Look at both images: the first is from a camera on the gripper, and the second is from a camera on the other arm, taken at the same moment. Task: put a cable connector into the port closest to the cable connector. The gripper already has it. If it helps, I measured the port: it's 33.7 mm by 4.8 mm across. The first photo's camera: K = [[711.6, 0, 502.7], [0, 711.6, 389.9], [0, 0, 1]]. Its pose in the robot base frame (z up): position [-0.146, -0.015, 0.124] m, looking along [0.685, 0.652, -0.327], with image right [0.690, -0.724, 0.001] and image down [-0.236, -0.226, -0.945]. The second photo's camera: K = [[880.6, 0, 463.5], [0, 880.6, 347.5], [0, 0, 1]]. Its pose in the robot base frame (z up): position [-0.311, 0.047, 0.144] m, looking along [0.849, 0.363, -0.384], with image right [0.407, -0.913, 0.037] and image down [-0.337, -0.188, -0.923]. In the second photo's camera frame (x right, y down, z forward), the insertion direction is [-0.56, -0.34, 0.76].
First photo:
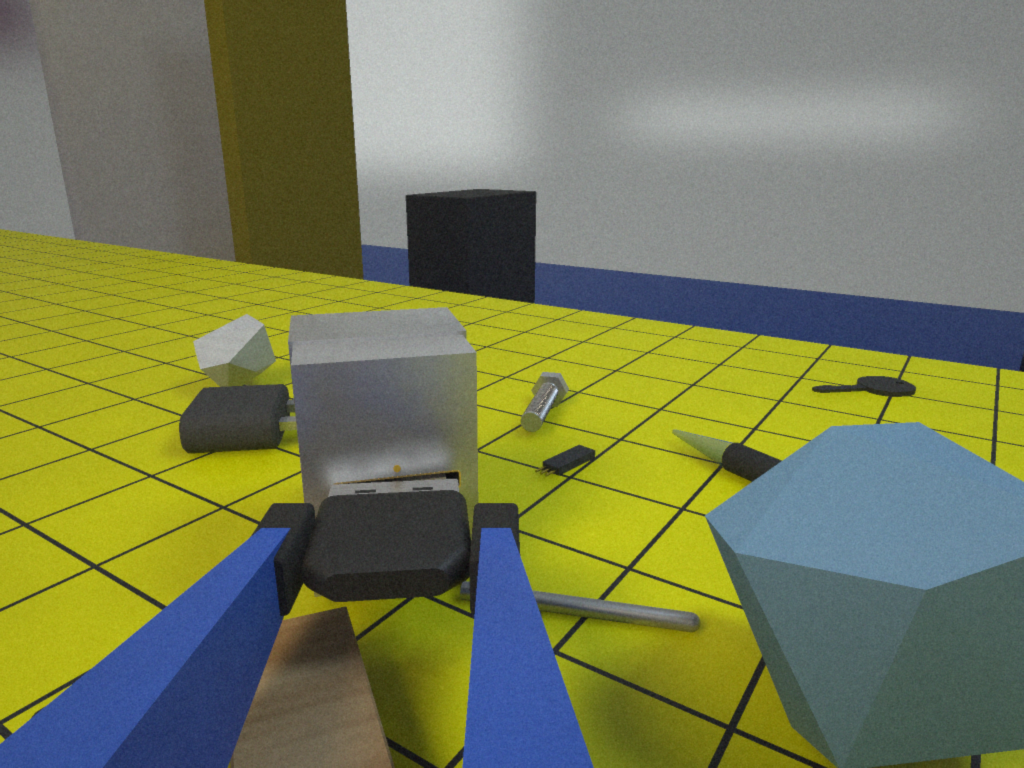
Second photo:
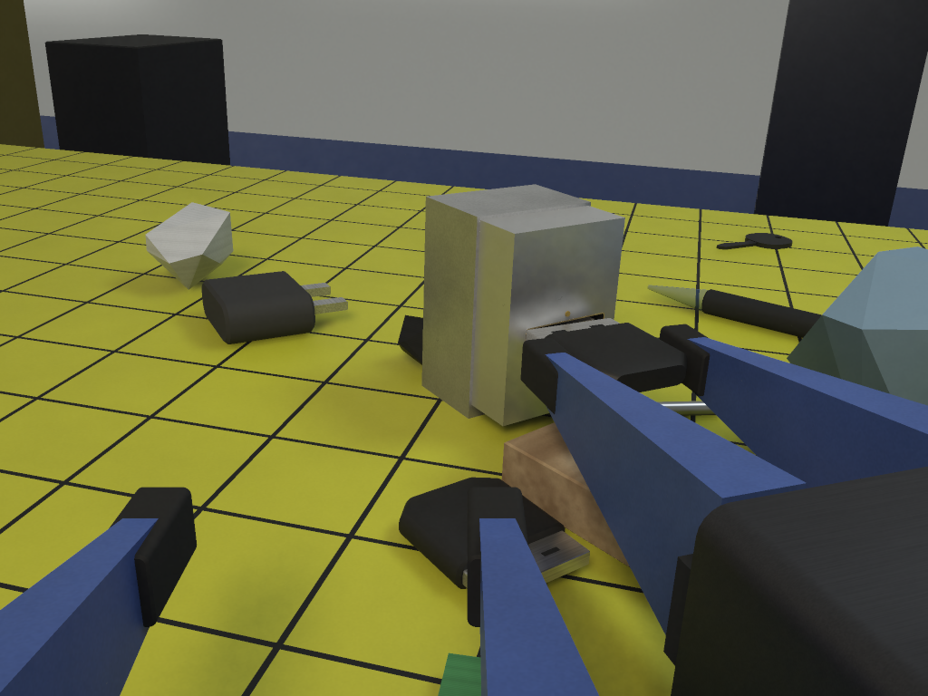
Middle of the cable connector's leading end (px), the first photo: (395, 488)
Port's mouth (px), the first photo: (397, 485)
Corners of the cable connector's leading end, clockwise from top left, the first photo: (330, 484), (457, 478), (458, 493), (332, 499)
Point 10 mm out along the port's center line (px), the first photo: (402, 502)
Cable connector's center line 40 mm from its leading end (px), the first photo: (388, 571)
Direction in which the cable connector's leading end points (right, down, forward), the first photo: [-0.10, -0.31, 0.95]
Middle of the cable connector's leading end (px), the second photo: (568, 329)
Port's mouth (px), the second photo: (566, 328)
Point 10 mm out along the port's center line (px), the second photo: (585, 337)
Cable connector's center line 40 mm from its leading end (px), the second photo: (640, 373)
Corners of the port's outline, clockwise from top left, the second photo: (527, 330), (603, 313), (602, 326), (526, 343)
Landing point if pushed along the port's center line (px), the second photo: (564, 327)
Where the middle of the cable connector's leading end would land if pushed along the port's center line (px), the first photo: (394, 484)
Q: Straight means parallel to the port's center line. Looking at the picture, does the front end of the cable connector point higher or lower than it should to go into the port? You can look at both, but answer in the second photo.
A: higher
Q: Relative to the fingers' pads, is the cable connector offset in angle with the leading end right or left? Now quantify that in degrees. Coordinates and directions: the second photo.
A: Left, 6°
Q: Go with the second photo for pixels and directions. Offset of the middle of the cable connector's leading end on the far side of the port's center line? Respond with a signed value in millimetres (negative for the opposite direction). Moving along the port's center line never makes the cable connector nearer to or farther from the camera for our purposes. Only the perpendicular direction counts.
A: -1.0
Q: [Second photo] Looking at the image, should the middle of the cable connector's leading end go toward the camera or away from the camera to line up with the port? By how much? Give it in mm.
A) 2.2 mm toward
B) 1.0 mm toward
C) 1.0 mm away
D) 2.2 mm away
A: C
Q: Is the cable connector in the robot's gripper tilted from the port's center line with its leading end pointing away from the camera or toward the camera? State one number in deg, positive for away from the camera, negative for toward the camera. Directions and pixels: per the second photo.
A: 8
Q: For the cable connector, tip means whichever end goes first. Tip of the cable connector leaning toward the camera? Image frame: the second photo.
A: No
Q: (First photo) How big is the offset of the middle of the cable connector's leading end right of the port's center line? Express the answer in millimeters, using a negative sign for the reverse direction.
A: -0.8
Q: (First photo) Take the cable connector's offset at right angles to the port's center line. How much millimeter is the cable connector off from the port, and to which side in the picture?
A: 0.8 mm to the left
